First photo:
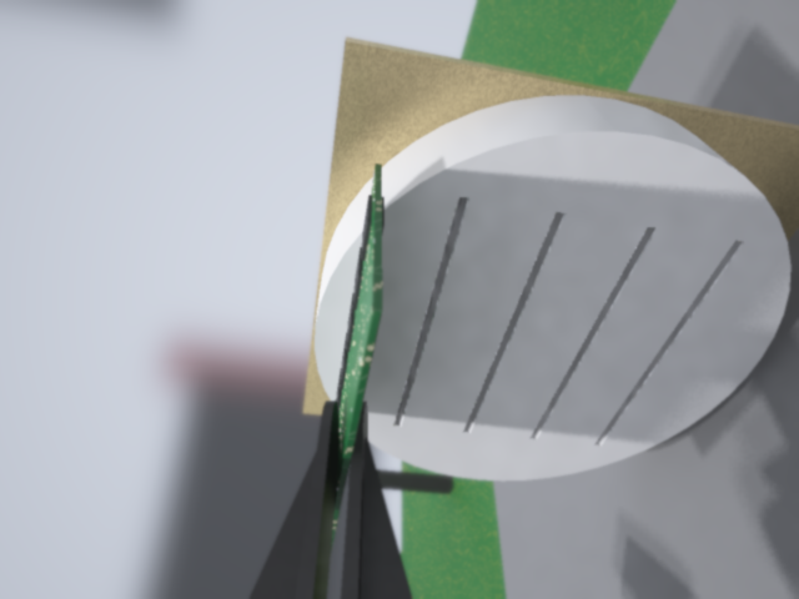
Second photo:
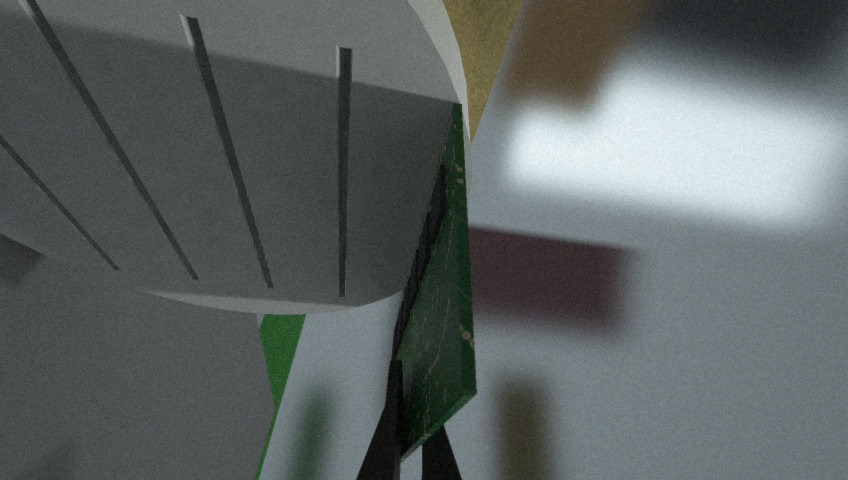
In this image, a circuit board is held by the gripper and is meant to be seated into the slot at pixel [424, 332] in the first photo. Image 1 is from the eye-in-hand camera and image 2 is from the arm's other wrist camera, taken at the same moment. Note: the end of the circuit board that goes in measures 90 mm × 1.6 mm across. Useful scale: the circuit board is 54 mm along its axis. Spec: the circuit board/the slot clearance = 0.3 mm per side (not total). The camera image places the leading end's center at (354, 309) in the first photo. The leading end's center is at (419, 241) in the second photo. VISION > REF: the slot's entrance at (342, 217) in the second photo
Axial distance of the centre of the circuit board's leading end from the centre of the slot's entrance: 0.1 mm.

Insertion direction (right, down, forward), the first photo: [-0.03, -0.63, 0.78]
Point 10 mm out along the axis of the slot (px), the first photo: (426, 356)
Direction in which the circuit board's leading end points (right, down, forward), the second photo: [0.03, -0.79, 0.61]

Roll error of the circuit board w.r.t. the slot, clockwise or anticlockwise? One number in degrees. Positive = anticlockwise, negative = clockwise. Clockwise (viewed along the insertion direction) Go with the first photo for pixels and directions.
0.3

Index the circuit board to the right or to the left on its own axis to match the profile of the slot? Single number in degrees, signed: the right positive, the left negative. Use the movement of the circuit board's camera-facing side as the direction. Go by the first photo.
0.3
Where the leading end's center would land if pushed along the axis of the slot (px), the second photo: (419, 240)
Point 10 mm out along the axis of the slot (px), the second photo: (335, 247)

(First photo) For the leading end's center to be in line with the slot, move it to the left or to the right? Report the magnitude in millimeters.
Right, 20.5 mm

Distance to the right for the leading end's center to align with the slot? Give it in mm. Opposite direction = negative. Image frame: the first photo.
20.5
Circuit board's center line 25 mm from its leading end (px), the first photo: (350, 373)

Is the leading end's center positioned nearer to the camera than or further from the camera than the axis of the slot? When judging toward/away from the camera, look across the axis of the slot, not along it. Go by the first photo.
Nearer

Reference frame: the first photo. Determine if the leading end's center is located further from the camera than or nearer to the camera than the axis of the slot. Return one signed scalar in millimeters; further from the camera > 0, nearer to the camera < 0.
-9.7
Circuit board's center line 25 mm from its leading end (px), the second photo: (414, 321)
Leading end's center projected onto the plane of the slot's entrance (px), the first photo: (354, 308)

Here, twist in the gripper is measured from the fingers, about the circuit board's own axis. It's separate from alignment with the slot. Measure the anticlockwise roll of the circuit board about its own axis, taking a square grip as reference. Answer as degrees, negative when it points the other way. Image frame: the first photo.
-10.2
